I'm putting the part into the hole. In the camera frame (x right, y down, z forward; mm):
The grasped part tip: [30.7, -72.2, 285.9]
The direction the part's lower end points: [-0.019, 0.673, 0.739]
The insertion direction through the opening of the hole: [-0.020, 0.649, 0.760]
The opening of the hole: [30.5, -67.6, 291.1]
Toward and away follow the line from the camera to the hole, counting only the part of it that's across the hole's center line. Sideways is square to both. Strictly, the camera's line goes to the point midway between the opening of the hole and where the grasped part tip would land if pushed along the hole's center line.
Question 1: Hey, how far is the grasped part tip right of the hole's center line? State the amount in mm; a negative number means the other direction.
0.0
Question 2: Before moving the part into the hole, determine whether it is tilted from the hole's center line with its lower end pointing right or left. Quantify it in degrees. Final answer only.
0°
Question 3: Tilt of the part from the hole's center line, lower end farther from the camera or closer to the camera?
closer
